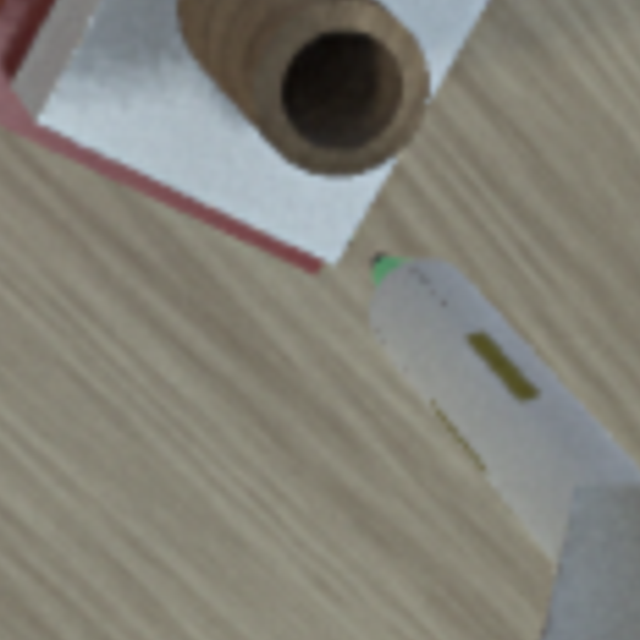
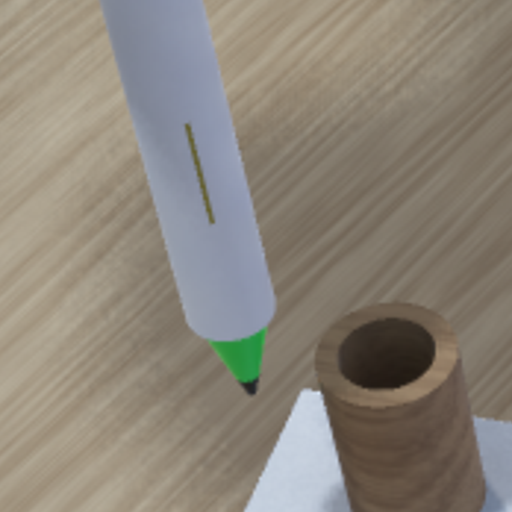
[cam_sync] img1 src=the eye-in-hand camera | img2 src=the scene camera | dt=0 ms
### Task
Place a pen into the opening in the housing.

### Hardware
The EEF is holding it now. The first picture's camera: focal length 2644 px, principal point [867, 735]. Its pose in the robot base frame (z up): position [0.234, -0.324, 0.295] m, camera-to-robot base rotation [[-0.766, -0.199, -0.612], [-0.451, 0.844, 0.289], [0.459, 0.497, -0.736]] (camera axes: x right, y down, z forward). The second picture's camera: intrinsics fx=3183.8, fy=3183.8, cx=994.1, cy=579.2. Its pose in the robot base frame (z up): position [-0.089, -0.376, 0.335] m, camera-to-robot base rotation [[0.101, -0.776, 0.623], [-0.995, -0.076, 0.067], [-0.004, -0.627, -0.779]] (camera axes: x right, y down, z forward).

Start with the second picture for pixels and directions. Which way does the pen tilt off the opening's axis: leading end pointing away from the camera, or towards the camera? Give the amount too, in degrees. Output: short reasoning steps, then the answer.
If it were straight, the pen would be seen about 44° from end-on
It's seen about 45° from end-on
Its rear end leans 45 - 44 = 1° away from the camera, so its leading end points towards the camera
So: 1° towards
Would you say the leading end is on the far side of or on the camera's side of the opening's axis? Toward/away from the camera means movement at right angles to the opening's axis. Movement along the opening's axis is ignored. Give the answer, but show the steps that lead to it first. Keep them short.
The second picture: leading end at [252, 392], opening at [386, 353]
The first picture: leading end at [377, 258], opening at [342, 90]
Let g be the gap along the axis, d the offset away from the second picture's camera, and s the offset to the right in the second picture
s ≈ -14.9 mm
In the second picture it looks -1.2 mm out along the axis: 0.69 g + 0.72 d + 0.02 s = -1.2
In the first picture it looks 12.2 mm out along the axis: 0.42 g - 0.63 d - 0.65 s = 12.2
Solving: g = 1.7 mm, d = -2.9 mm
So: camera's side
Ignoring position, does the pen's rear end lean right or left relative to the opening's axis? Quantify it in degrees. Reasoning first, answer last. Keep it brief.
Leading end at [252, 392]
50 mm back along its center line: [159, 31]
If it were straight, that would be at [154, 40]
The difference has a component of 6.2 px right
At about 10.71 px/mm, that's 6.2 / 10.71 = 0.6 mm
Its rear end leans asin(0.6 / 50) = 1° that way, so its leading end points left
So: 1° right
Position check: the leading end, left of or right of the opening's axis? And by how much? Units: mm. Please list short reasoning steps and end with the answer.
Leading end at [252, 392], opening at [386, 353]
Gap along the axis ≈ 1.7 mm
Pushed straight in, it lands at [255, 403]
Its miss has a component of 139.5 px left
Scale that way ≈ 9.36 px/mm
Offset = 139.5 / 9.36 = 14.9 mm
So: 14.9 mm left
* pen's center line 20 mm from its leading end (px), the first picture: [450, 343]
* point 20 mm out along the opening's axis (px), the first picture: [420, 168]
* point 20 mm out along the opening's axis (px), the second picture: [357, 223]
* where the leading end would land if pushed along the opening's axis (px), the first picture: [371, 251]
